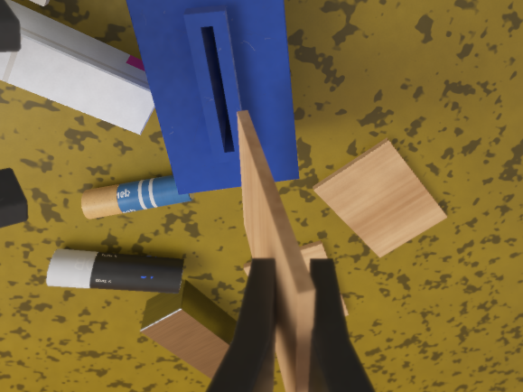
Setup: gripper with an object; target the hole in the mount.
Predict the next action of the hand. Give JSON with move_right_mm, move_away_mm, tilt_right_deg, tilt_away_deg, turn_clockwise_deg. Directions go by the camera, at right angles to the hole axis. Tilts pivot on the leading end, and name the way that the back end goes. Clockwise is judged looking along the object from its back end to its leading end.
{"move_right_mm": -9.7, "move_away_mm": -22.3, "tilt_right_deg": -9, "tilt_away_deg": 1, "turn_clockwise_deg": -5}
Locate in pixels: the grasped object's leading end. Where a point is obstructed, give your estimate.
(245, 171)
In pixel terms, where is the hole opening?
(219, 94)
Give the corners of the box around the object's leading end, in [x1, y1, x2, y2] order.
[236, 109, 252, 223]
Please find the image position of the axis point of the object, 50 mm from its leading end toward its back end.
(279, 286)
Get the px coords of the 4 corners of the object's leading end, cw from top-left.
(236, 111), (247, 109), (252, 221), (243, 223)
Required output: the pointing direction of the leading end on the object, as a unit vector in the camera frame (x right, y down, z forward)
[-0.30, -0.49, 0.82]
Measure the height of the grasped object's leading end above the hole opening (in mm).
14.2 mm
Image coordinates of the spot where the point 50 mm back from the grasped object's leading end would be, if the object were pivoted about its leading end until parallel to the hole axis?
(248, 291)
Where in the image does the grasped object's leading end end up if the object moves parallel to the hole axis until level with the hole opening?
(245, 148)
